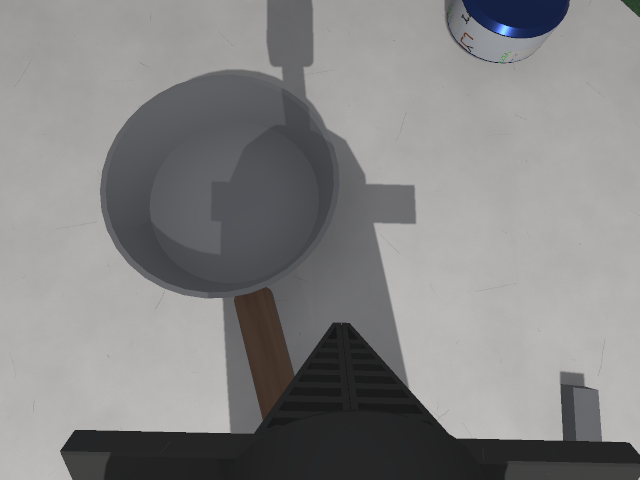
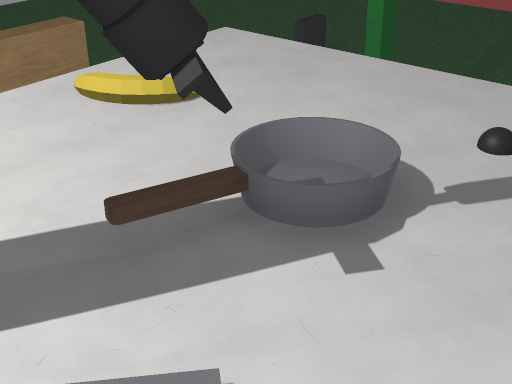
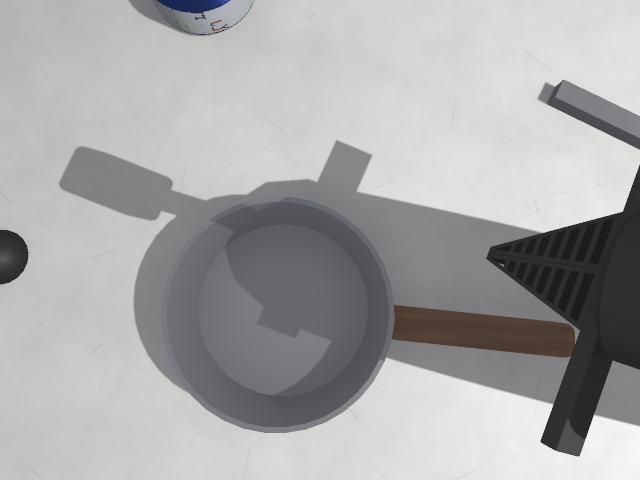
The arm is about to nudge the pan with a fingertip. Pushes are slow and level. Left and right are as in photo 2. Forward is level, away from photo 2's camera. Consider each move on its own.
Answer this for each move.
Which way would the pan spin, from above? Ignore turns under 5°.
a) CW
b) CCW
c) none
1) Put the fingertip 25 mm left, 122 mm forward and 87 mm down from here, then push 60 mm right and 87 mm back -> b
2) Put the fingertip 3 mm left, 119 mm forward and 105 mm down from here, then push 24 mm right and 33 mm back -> b
